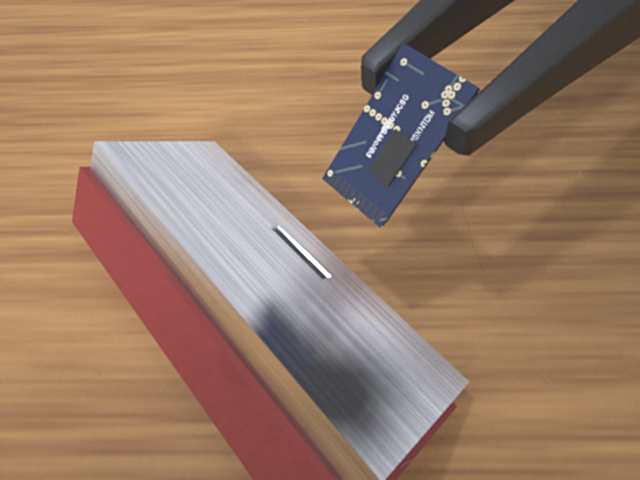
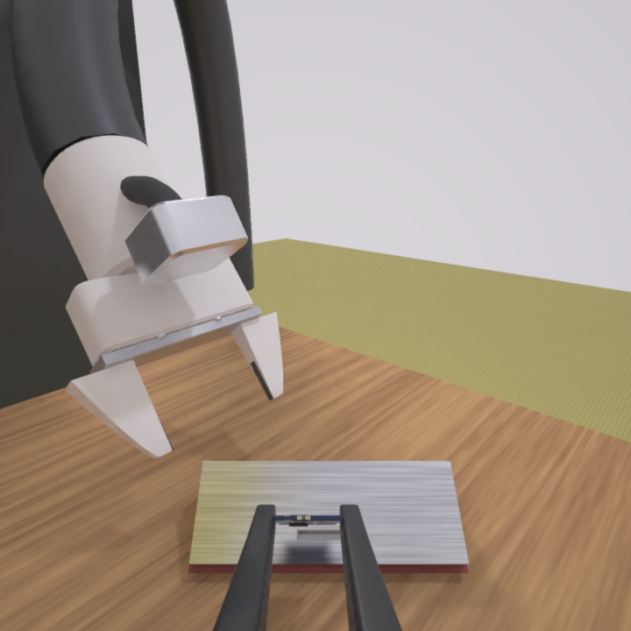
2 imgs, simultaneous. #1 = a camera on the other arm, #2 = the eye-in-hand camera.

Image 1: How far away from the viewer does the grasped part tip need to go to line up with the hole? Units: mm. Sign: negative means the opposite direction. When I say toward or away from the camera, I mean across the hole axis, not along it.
3.6

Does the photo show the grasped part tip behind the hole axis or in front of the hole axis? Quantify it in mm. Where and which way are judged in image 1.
in front, 3.6 mm

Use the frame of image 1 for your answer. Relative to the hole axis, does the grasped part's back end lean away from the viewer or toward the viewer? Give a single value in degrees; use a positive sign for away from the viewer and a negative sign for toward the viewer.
9
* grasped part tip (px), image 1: (351, 202)
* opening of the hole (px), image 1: (299, 251)
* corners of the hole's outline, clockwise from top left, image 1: (271, 227), (278, 226), (328, 275), (322, 278)
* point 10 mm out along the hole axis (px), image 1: (312, 225)
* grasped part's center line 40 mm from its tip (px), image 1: (440, 65)
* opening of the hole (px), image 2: (324, 534)
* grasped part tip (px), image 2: (307, 522)
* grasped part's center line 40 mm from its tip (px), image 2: (307, 517)
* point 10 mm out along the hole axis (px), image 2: (324, 529)
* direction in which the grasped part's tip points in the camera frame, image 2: [-0.01, 0.44, 0.90]
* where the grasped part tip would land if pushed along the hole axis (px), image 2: (307, 534)
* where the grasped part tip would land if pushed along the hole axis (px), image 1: (316, 267)
